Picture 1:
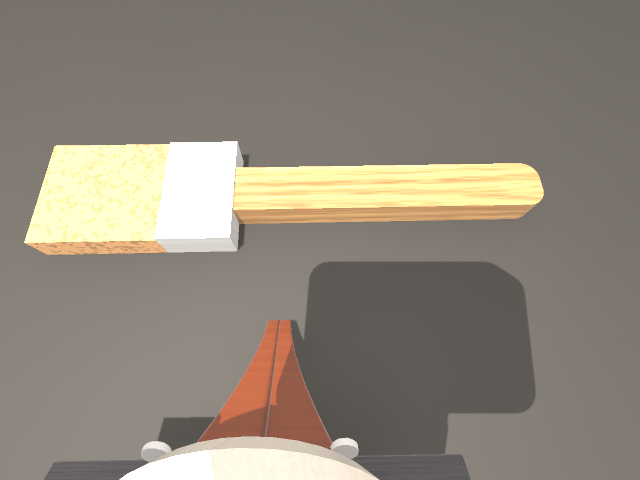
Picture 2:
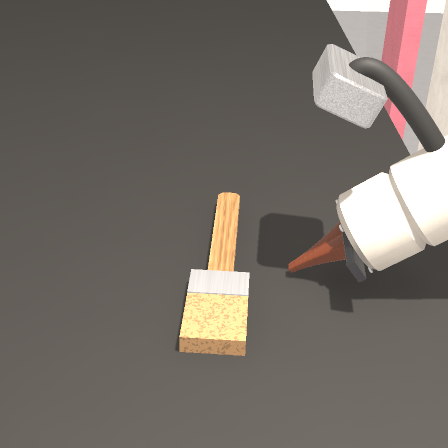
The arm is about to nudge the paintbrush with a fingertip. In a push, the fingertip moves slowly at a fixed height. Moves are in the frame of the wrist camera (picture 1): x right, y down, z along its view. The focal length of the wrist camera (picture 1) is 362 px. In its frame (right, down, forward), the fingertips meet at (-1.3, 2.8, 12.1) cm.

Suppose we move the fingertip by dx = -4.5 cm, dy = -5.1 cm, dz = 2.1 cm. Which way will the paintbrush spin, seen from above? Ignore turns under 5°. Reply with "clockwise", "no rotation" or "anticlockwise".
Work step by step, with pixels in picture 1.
The push goes from (279, 323) to (170, 181).
In picture 1, it goes mostly up.
The center of mass is at (250, 195).
The push's line passes left of the center of mass.
Pushing up, left of the center of mass, turns it clockwise.
Answer: clockwise
